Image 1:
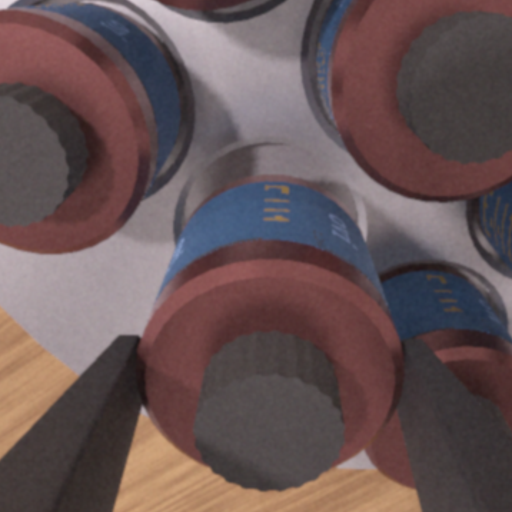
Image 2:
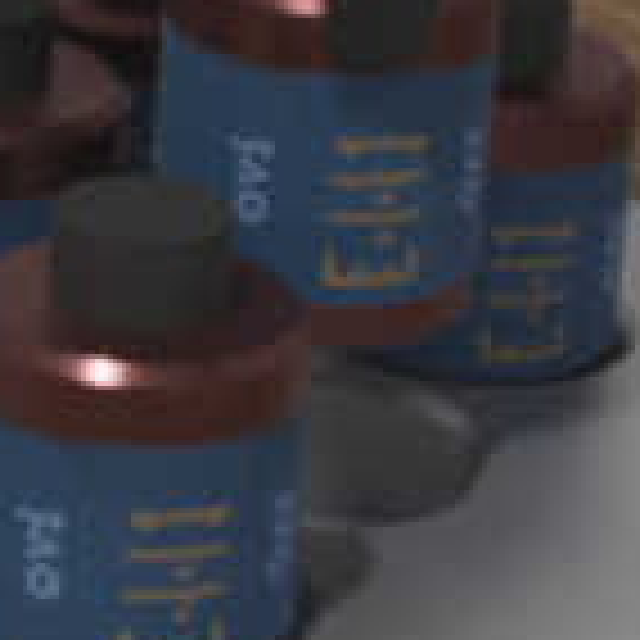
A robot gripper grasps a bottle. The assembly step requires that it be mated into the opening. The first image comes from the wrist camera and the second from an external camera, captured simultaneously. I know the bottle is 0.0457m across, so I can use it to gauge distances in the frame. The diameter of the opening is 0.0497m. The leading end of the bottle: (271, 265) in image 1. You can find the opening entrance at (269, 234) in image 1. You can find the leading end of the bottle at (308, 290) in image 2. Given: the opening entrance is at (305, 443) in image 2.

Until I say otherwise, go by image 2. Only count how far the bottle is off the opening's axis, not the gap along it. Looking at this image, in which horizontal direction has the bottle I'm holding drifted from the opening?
To the left.
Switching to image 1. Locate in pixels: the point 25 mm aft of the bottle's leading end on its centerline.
(270, 315)
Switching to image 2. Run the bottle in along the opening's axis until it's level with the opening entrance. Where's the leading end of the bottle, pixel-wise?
(295, 441)
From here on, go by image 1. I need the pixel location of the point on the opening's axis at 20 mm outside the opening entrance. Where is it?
(269, 264)
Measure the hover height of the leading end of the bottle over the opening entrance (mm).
23 mm
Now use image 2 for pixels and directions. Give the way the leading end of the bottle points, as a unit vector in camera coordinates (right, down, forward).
[-0.07, 0.94, 0.34]
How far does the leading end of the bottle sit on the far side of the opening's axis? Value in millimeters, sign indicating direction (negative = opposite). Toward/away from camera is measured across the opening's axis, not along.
0
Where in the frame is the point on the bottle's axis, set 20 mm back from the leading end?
(319, 156)
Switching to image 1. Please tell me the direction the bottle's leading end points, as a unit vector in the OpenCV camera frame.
[0.01, -0.49, 0.87]
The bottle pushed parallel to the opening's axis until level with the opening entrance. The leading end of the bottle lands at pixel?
(271, 230)
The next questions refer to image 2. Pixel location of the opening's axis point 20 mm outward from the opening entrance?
(316, 312)
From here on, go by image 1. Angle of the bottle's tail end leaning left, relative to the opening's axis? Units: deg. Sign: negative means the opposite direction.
0
